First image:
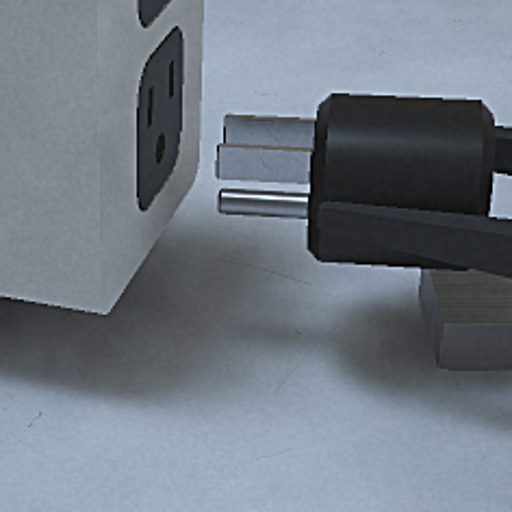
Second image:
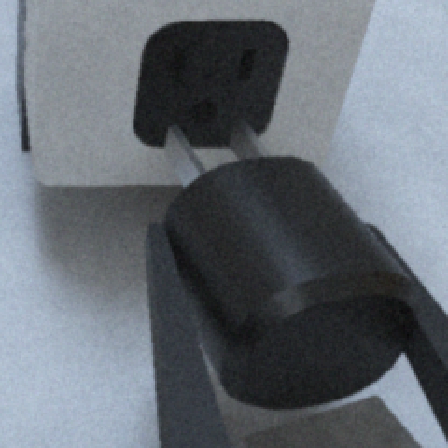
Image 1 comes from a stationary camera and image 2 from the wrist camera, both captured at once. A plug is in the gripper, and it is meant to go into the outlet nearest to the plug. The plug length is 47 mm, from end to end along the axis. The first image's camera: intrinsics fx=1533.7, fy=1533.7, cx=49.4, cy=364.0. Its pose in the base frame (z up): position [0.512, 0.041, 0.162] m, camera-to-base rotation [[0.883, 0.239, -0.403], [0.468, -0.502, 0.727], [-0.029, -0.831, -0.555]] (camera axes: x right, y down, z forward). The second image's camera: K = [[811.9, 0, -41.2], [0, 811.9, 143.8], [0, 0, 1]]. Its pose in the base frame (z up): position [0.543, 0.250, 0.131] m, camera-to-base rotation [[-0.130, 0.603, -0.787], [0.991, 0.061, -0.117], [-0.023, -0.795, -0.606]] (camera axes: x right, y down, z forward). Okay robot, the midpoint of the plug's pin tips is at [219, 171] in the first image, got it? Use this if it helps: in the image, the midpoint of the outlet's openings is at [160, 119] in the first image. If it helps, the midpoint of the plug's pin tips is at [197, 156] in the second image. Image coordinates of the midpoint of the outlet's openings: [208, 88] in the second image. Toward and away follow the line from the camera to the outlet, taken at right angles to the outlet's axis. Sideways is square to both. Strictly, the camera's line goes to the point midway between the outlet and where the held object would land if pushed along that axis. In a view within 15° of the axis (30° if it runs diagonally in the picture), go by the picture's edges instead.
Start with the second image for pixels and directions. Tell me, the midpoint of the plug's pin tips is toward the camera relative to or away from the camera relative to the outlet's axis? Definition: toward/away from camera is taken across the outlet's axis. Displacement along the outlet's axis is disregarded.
Away
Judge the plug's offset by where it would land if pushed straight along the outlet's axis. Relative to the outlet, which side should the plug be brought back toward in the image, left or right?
Right
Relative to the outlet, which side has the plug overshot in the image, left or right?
Left
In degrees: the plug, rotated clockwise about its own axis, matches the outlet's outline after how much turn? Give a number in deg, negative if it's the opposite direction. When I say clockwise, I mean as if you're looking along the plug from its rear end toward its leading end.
-1
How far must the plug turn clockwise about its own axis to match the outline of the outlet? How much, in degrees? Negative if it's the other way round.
-1
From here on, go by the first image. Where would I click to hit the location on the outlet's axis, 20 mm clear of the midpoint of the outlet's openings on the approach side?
[266, 133]
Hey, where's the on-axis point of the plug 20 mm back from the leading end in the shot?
[330, 178]
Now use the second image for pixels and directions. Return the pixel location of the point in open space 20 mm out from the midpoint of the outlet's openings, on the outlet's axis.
[234, 151]
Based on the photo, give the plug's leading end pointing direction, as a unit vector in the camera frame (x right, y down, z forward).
[-0.16, -0.59, 0.79]
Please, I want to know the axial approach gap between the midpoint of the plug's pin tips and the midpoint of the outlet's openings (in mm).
12.5
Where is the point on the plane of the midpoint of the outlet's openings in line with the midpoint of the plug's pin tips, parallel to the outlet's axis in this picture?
[184, 118]
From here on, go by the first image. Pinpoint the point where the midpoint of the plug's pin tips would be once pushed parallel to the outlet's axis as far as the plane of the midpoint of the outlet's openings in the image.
[154, 162]
